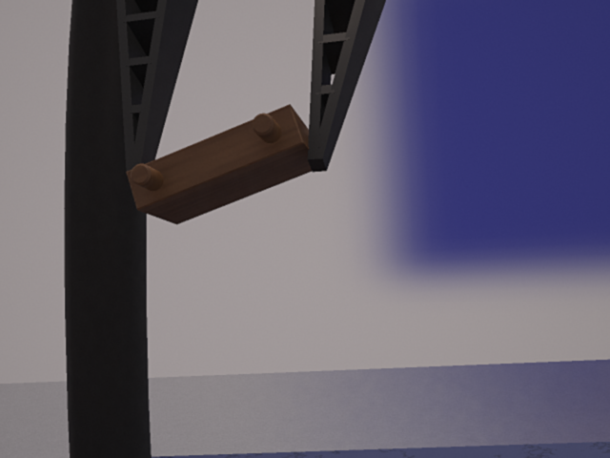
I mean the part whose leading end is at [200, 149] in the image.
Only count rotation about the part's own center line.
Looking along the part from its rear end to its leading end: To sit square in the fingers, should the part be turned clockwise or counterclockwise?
Counterclockwise
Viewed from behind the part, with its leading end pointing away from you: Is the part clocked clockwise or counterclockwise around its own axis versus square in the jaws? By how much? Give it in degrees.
18° clockwise
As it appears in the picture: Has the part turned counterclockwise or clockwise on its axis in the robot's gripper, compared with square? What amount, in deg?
18° counterclockwise
